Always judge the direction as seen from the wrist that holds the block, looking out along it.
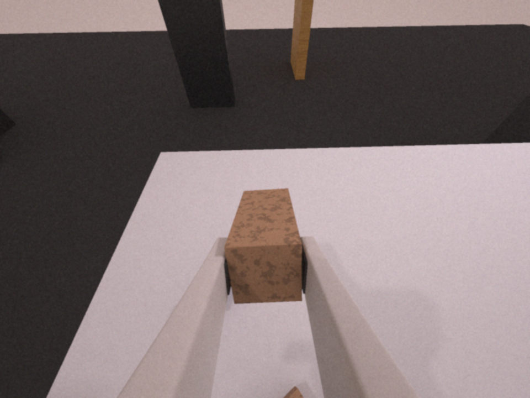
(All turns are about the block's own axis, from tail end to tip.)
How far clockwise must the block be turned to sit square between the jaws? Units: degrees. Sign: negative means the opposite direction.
4
